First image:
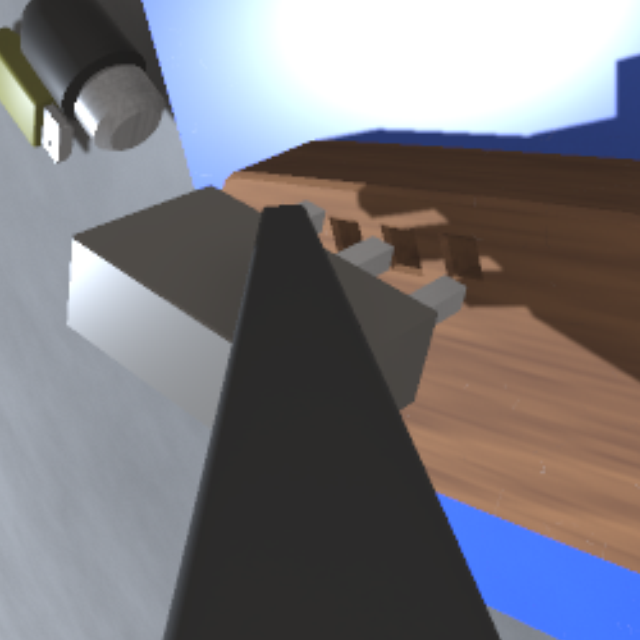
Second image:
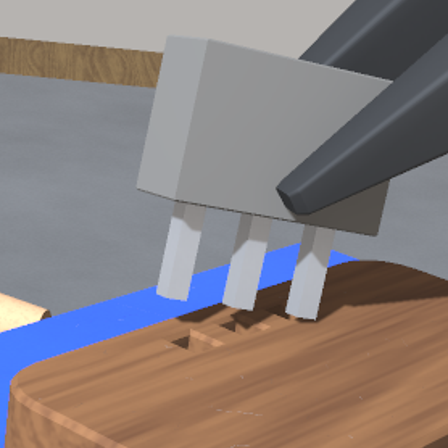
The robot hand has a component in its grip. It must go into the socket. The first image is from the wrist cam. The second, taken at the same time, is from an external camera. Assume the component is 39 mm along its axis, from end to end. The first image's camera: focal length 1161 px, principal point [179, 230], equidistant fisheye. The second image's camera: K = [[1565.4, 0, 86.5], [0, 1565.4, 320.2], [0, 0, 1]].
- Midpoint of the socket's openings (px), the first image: [401, 249]
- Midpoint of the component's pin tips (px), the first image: [381, 252]
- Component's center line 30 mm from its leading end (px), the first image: [229, 327]
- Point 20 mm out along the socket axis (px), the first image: [285, 306]
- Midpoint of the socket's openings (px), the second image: [240, 324]
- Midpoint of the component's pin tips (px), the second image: [237, 306]
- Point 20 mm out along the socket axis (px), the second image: [259, 204]
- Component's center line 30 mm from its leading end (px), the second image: [278, 118]
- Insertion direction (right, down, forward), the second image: [-0.11, 0.92, 0.37]
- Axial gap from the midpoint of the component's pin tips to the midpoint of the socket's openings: 0.0030 m
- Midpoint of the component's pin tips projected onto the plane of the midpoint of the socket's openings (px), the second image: [234, 324]
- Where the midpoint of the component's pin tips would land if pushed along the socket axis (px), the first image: [397, 245]
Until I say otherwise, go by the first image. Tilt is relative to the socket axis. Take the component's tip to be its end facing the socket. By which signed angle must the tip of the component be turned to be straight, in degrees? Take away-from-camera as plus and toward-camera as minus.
-15°
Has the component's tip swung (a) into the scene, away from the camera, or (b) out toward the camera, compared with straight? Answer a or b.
a
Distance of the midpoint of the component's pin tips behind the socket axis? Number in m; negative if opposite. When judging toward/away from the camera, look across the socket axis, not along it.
0.0005
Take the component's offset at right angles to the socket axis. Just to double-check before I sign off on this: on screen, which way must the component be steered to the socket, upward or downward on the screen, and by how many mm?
Downward, 0.9 mm
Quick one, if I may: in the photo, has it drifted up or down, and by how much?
Up, 0.9 mm
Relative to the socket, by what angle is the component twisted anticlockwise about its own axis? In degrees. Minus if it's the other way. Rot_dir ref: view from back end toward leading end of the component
-25
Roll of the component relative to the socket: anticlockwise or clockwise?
Clockwise
